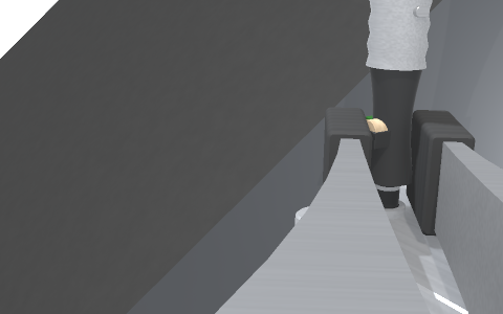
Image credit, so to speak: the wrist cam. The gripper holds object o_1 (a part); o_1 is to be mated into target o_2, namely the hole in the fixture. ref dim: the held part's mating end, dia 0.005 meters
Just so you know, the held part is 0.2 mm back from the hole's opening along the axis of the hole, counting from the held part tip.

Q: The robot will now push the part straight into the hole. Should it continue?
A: Yes. It's lined up and straight, so push it straight in.

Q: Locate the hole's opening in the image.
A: (385, 204)

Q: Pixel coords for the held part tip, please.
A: (386, 203)

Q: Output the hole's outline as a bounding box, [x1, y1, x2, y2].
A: [372, 199, 399, 208]

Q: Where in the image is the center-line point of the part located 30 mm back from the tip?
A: (396, 55)

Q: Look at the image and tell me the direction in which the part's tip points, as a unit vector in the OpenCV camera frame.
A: [-0.03, 0.96, 0.29]

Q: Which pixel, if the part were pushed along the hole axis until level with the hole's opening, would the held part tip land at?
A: (386, 204)

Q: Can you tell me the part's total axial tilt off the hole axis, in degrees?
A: 0°
